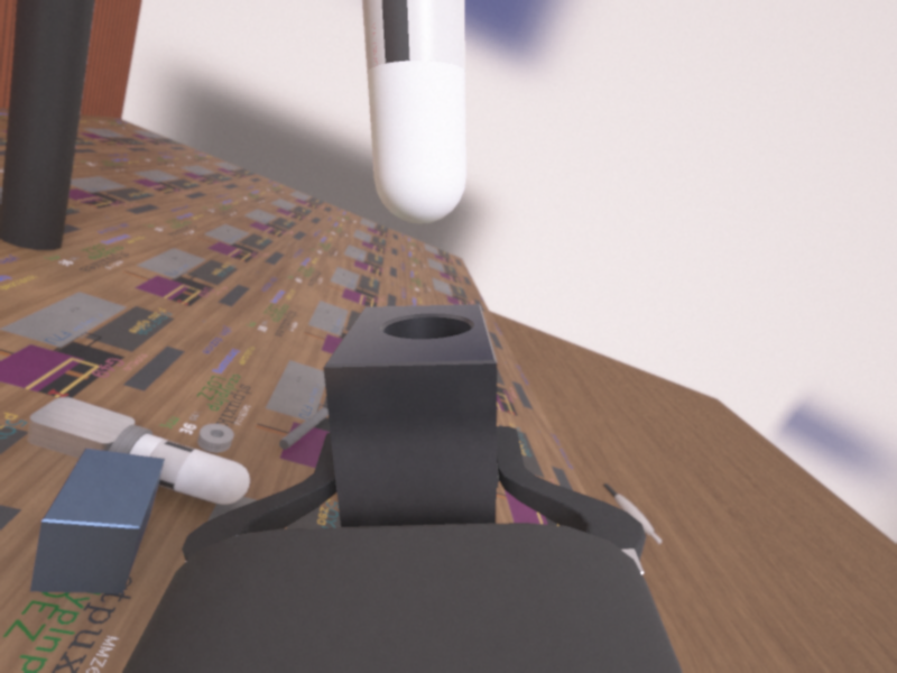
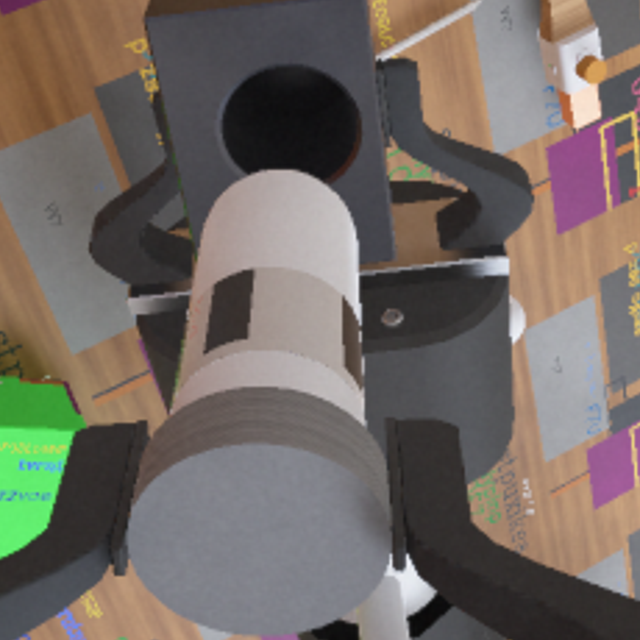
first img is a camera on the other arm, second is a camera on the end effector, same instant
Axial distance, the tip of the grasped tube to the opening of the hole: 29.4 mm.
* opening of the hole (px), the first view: (427, 325)
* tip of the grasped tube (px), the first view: (422, 222)
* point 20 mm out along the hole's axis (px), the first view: (424, 256)
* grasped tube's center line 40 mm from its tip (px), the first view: (415, 59)
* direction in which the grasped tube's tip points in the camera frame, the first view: [0.02, 0.95, 0.30]
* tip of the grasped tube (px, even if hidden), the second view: (281, 208)
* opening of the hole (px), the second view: (289, 131)
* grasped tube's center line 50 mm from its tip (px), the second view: (269, 402)
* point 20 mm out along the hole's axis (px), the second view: (286, 182)
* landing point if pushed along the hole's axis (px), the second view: (286, 130)
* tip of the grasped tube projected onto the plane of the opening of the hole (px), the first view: (426, 324)
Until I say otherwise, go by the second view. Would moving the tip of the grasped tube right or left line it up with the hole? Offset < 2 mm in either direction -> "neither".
neither
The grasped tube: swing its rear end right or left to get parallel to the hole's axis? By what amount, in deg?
0°
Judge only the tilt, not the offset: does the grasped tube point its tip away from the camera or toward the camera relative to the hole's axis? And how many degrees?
0°
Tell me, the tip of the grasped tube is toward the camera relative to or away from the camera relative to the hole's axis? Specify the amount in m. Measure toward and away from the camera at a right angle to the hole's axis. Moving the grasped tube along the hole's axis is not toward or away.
0.000 m
